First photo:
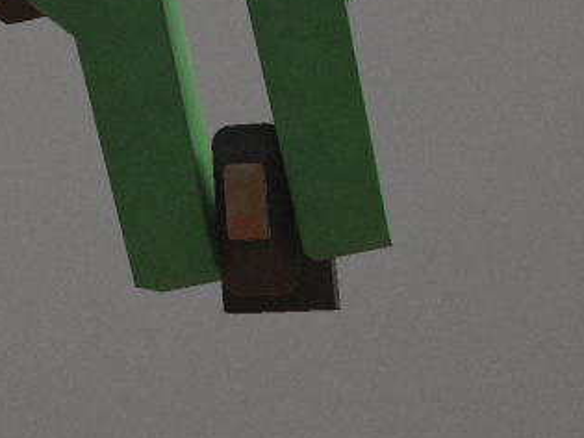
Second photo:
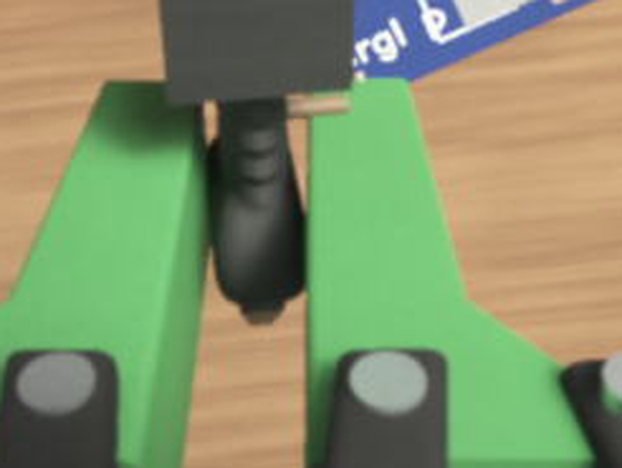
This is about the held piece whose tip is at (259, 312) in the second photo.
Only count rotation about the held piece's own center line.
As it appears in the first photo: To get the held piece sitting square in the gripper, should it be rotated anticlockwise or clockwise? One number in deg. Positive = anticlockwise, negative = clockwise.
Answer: 8.2
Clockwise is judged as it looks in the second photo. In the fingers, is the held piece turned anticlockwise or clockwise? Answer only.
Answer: anticlockwise
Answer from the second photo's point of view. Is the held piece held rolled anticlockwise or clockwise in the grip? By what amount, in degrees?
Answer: anticlockwise, 8.2 degrees
